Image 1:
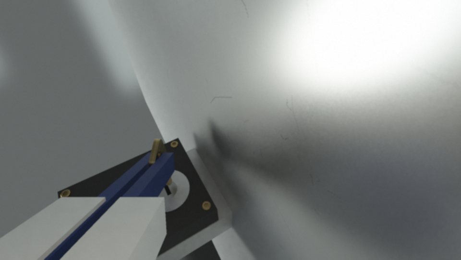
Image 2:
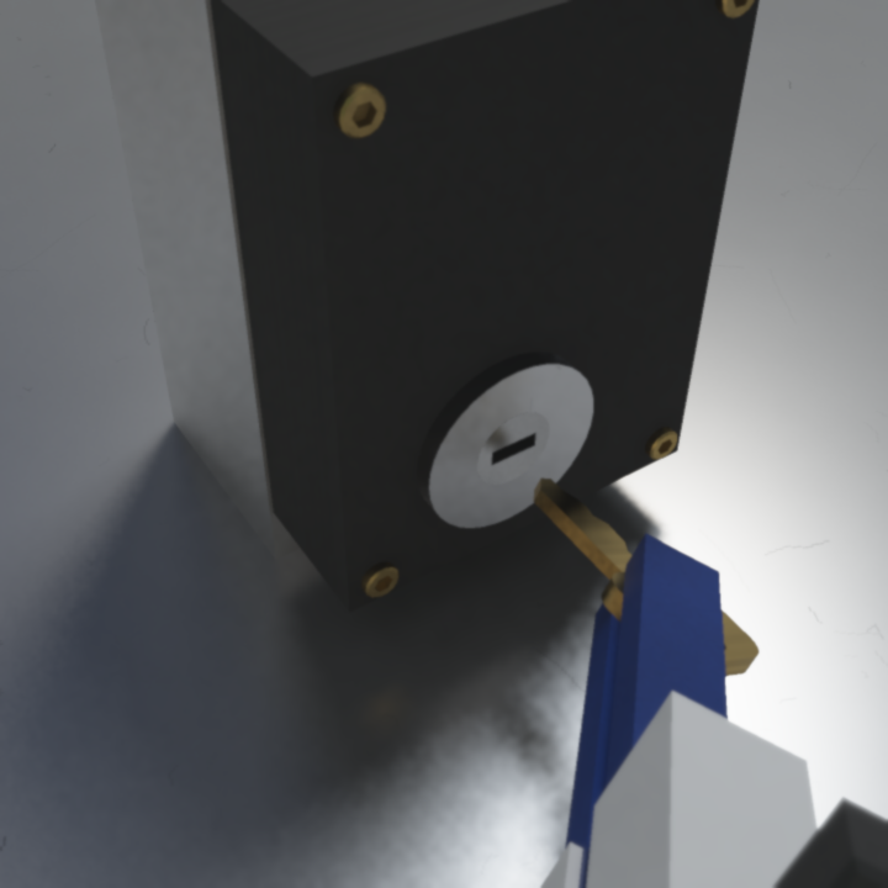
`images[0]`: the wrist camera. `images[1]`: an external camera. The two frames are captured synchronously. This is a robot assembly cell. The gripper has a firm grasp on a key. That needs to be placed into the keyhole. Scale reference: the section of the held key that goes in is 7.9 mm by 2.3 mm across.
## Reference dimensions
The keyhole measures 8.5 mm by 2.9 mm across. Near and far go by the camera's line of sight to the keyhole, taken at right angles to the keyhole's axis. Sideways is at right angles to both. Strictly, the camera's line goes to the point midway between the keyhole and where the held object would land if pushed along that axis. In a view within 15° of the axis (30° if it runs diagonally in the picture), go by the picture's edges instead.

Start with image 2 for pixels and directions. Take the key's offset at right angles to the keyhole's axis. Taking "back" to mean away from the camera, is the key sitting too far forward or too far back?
too far back
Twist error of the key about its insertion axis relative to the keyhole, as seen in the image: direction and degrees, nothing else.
clockwise 30°
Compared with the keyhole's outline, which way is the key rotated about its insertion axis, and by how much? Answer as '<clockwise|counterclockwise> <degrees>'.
clockwise 30
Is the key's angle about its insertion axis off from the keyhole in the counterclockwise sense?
No.
